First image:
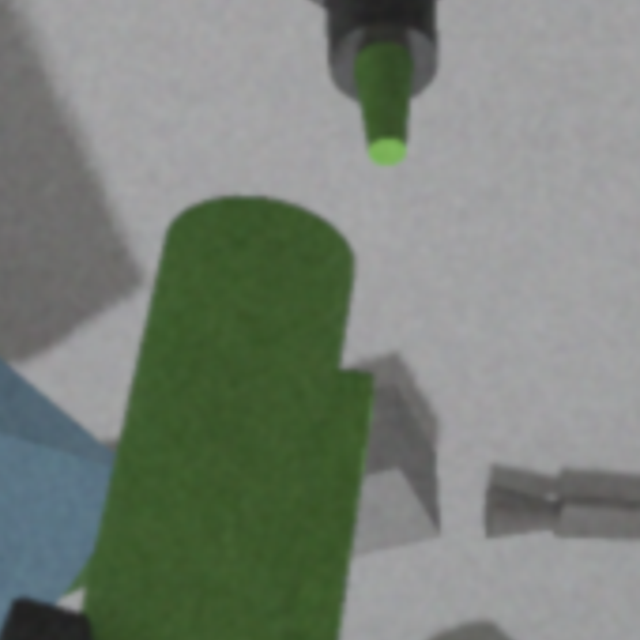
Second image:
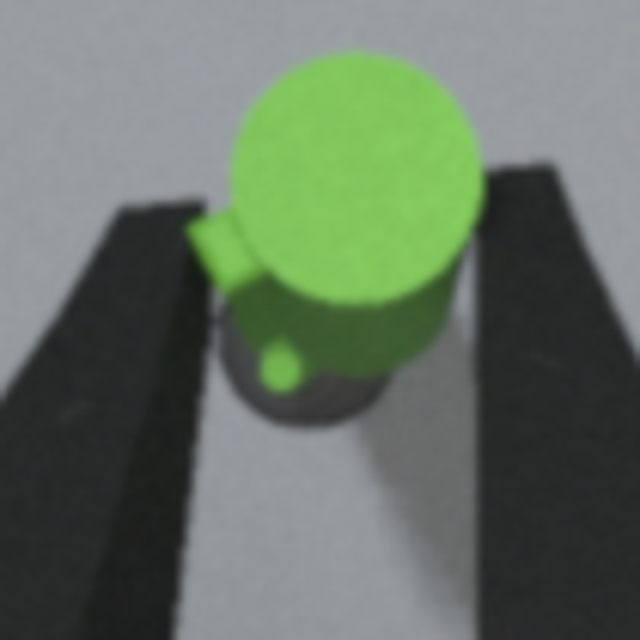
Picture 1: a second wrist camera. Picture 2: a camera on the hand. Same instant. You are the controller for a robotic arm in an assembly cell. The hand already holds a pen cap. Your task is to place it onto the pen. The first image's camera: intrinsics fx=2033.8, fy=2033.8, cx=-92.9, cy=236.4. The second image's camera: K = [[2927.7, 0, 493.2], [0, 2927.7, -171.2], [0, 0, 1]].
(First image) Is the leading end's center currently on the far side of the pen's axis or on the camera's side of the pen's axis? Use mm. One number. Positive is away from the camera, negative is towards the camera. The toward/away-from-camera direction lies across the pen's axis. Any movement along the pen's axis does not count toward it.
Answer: 3
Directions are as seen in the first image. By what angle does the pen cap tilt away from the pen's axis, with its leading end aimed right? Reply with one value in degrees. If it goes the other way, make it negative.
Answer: 8
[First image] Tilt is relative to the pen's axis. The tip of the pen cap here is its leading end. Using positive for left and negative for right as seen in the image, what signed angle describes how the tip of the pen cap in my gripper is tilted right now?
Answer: -8°
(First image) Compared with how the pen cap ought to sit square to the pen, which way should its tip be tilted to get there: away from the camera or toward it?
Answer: Away from the camera
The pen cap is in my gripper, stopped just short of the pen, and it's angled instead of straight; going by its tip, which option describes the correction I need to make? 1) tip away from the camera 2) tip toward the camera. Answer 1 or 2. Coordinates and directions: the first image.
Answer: 1
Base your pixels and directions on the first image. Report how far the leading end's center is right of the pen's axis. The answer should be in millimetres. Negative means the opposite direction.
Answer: -8
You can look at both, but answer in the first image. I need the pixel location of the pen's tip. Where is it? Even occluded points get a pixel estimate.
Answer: [387, 152]
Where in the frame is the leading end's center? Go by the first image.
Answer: [259, 252]
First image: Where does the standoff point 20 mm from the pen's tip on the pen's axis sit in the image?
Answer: [398, 375]
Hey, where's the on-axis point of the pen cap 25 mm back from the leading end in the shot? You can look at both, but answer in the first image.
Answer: [196, 583]
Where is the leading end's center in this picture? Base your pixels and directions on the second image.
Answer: [361, 279]
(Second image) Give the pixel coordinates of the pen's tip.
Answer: [281, 372]
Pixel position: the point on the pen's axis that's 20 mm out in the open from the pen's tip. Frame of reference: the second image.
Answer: [252, 409]
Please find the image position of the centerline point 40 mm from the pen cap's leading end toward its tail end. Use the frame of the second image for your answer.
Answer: [356, 194]
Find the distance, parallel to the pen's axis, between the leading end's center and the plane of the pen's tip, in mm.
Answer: 6 mm
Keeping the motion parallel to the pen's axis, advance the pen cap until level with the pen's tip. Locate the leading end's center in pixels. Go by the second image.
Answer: [367, 271]
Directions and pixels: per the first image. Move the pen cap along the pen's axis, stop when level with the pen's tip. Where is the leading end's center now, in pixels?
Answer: [260, 187]
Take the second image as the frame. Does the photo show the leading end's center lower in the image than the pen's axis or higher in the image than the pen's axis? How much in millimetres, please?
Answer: Higher, 7 mm
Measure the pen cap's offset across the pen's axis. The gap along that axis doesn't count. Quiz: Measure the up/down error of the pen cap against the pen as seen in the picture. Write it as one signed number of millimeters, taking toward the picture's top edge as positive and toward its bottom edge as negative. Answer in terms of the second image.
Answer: +7 mm
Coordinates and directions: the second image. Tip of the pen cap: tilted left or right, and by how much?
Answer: Left by 3°
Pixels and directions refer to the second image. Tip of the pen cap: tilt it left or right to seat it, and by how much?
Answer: Right by 3°
